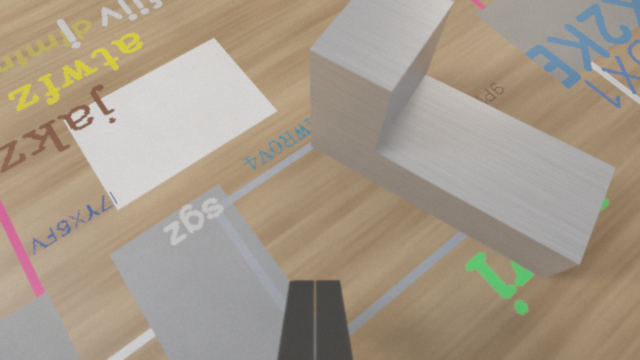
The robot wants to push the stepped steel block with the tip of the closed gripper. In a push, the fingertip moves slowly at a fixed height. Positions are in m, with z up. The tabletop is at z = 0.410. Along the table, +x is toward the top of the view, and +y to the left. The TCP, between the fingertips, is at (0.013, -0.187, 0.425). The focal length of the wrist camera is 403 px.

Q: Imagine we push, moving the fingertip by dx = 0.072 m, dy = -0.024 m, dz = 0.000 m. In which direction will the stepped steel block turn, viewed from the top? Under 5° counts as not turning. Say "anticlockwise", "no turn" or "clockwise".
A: clockwise
